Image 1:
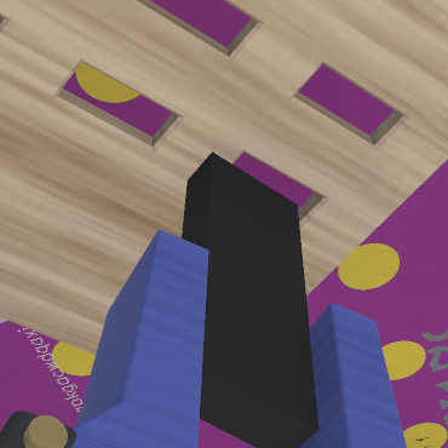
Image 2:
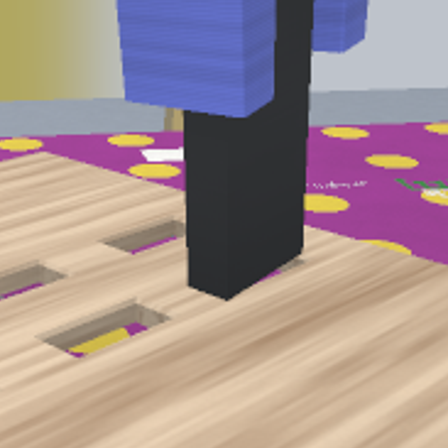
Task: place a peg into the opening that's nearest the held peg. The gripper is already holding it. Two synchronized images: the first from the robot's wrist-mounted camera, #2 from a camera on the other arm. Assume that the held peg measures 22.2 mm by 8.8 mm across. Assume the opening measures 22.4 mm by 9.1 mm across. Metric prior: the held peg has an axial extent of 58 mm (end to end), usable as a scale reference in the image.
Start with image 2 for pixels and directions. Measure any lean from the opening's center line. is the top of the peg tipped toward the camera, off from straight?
yes
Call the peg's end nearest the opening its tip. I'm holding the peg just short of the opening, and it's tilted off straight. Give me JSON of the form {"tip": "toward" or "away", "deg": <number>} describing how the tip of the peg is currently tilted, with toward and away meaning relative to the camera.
{"tip": "away", "deg": 7.2}
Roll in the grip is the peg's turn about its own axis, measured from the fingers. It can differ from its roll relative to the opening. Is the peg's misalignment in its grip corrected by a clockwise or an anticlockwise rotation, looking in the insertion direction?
Anticlockwise
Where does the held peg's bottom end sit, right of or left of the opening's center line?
left
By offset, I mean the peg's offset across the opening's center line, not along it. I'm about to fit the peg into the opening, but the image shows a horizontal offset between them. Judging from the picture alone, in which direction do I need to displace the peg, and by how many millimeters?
Right, 2 mm.
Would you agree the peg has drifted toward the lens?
Yes
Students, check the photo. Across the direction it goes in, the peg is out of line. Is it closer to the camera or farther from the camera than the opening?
Closer
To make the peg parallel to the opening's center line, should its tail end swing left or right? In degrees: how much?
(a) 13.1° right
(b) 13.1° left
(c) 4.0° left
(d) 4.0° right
d
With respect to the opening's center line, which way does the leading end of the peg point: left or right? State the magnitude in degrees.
right, 4.0°
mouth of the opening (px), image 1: x=271, y=191
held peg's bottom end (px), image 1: x=242, y=192
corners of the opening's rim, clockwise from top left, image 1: x=243, y=154, x=324, y=199, x=298, y=226, x=217, y=183
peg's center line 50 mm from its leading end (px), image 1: x=243, y=376
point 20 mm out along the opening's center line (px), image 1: x=287, y=257
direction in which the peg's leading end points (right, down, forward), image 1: [0.00, -0.47, 0.88]
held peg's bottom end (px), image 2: x=246, y=269
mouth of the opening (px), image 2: x=255, y=266
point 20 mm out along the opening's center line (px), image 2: x=265, y=161
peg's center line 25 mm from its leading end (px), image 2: x=247, y=136
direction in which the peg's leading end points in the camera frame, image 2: [0.10, 0.83, 0.55]
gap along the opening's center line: 2 mm
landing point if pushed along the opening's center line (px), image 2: x=245, y=278
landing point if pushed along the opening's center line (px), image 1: x=241, y=187
